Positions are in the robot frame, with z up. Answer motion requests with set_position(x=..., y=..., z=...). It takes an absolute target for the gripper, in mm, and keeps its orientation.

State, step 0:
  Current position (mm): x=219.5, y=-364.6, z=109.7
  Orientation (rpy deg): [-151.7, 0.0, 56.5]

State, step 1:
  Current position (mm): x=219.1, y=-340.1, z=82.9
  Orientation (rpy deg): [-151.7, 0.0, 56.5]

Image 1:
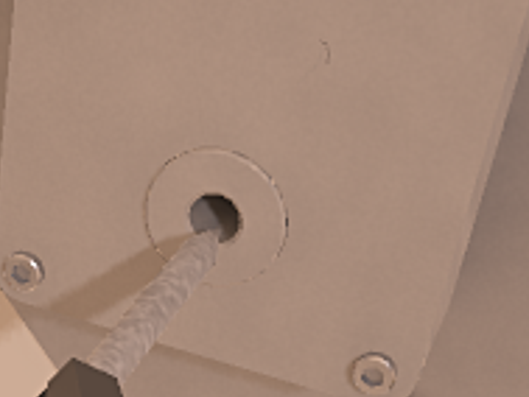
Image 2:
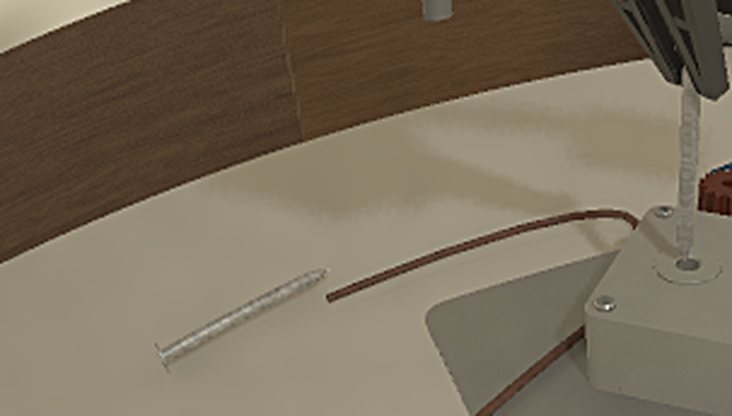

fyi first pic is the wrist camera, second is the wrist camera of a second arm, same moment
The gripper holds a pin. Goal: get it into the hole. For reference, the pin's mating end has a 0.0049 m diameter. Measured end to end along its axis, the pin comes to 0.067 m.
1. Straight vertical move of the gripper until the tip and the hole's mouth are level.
set_position(x=219.1, y=-340.1, z=81.8)
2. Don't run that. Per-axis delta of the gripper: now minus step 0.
x=-0.4, y=24.5, z=-26.8
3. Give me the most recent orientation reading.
[-151.7, 0.0, 56.5]
